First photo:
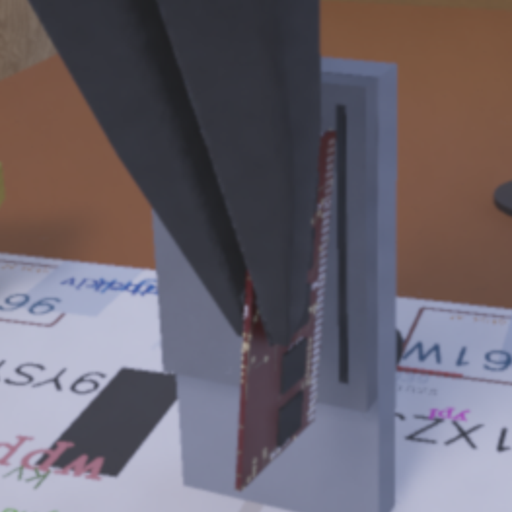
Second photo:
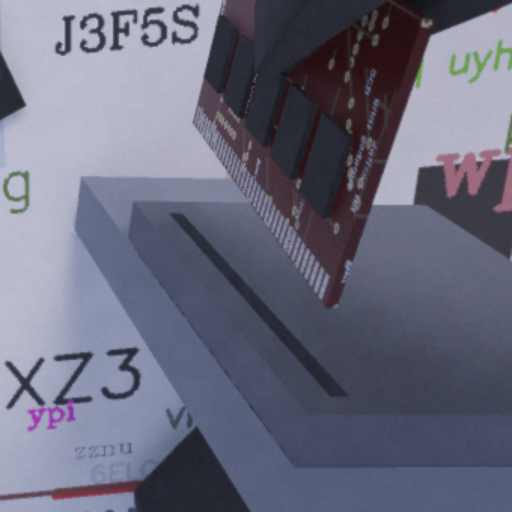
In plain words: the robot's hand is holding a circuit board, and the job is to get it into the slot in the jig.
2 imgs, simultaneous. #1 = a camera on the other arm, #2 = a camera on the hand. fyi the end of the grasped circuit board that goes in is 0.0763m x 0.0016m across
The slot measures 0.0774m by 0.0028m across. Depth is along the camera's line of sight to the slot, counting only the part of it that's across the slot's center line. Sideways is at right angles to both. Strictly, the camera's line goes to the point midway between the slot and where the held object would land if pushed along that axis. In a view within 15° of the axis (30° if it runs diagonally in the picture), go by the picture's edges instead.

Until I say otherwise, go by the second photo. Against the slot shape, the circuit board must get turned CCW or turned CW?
CCW

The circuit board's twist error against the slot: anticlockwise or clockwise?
The twist error is clockwise.

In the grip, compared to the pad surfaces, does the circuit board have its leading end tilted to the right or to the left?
left

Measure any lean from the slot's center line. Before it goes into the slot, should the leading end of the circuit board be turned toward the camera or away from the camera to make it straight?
toward

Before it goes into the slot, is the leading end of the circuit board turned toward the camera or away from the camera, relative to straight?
away

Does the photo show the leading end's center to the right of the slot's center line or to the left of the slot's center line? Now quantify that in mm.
1.4 mm left

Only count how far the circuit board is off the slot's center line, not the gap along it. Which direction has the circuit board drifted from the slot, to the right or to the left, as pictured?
It has drifted to the left.

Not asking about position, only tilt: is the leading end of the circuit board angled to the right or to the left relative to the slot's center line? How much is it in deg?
4° left

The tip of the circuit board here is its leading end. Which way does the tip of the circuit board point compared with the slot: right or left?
Left
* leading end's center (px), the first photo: [322, 279]
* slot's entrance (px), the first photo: [342, 249]
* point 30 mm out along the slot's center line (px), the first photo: [293, 298]
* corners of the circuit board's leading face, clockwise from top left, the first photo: [329, 136], [335, 137], [315, 414], [309, 412]
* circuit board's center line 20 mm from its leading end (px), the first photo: [284, 307]
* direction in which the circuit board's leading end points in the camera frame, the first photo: [0.41, -0.21, 0.89]
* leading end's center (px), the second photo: [251, 200]
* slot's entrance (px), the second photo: [242, 287]
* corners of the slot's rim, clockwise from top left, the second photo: [169, 213], [183, 214], [348, 394], [328, 394]
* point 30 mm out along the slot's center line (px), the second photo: [278, 109]
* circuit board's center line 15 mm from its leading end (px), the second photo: [276, 110]
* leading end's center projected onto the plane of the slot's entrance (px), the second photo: [234, 283]
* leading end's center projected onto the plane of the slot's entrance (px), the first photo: [344, 256]
